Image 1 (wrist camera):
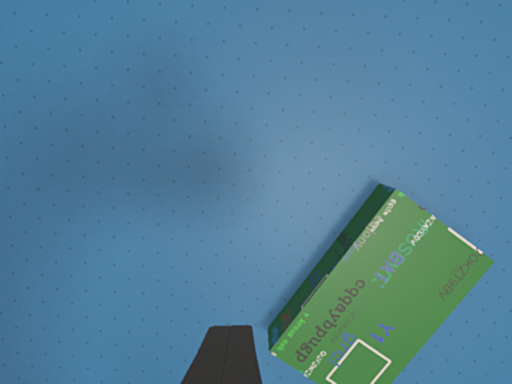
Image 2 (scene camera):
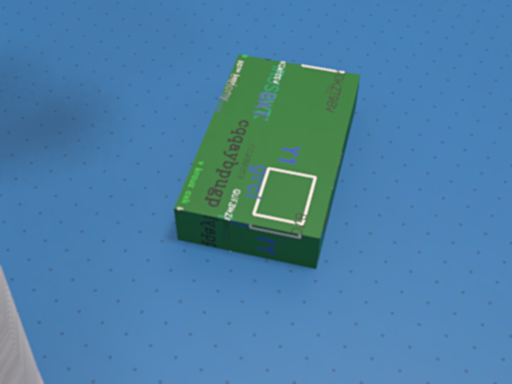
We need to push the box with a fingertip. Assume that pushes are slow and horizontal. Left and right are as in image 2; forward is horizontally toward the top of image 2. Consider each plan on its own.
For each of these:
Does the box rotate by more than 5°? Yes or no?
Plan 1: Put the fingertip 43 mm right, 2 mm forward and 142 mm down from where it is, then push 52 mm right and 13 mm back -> No
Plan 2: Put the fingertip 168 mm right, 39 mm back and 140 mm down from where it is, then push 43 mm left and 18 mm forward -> No
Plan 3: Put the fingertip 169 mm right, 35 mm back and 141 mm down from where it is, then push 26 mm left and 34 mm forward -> Yes
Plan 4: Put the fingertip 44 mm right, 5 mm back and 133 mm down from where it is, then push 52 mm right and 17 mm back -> Yes
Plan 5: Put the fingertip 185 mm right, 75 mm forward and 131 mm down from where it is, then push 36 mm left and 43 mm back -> No
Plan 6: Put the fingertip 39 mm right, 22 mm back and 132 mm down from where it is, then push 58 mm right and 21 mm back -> Yes
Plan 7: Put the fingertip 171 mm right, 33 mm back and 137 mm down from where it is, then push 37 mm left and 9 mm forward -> No
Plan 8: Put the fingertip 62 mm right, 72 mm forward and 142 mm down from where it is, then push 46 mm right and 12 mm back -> Yes
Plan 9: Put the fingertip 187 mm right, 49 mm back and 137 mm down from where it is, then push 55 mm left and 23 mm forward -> No
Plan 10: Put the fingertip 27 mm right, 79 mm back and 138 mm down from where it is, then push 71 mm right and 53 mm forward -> Yes
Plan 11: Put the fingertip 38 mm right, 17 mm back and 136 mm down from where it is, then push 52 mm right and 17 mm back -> Yes
